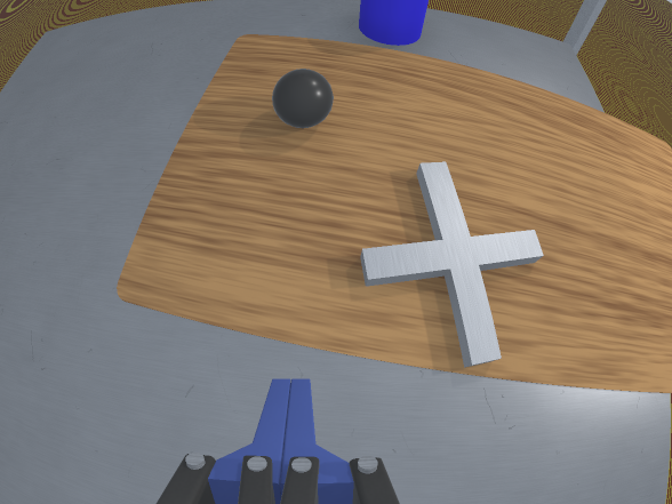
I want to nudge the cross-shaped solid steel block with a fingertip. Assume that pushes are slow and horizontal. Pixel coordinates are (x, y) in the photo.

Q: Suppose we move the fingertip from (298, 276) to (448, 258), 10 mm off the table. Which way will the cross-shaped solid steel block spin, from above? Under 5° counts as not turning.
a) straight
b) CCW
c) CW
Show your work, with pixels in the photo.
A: In the photo, it goes mostly right.
The center of mass is at (457, 256).
The push's line passes through the center of mass.
Pushing right, through the center of mass, slides it with almost no turn.
Answer: a
